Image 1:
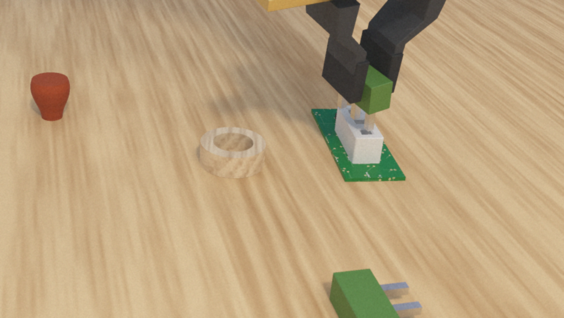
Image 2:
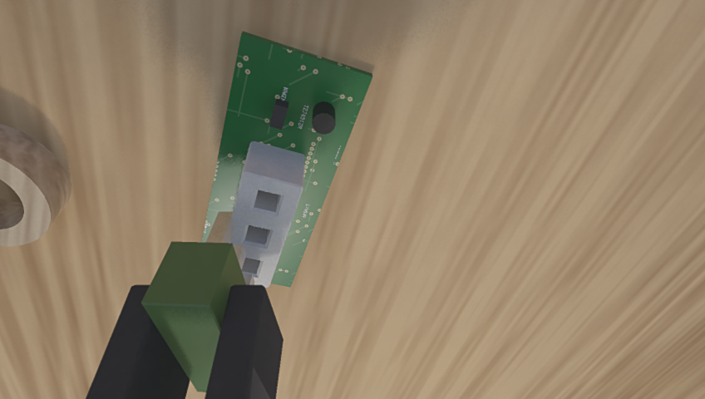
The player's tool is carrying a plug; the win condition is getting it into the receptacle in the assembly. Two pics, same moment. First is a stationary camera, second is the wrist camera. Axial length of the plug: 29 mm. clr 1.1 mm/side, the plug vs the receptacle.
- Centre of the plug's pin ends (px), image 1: (355, 117)
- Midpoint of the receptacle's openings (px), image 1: (360, 120)
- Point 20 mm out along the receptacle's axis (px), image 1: (365, 86)
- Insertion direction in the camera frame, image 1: [-0.09, 0.87, 0.48]
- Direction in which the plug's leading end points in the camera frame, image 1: [-0.03, 0.81, 0.59]
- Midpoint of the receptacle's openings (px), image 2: (256, 237)
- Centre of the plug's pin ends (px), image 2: (238, 249)
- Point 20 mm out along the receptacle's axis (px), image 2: (245, 296)
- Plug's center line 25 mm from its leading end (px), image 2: (208, 336)
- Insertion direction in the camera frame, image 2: [-0.05, -0.61, 0.79]
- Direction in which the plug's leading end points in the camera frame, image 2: [0.06, -0.68, 0.73]
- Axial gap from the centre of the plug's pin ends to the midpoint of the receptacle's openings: 3.4 mm
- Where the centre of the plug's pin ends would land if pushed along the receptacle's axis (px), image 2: (240, 240)
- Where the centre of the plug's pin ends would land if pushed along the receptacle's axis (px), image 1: (354, 123)
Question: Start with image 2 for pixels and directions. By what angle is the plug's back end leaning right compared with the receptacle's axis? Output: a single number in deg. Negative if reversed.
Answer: -5
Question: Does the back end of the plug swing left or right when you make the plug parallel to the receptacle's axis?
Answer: Right
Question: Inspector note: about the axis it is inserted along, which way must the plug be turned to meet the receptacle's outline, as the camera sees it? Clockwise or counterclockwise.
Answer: clockwise
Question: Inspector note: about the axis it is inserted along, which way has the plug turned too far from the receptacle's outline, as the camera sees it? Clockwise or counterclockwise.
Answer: counterclockwise
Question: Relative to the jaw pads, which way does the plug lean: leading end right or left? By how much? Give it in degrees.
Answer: Right, 3°
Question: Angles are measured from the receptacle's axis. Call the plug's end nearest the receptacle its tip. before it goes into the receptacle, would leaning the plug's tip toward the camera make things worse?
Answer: yes
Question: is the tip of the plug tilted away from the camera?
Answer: no
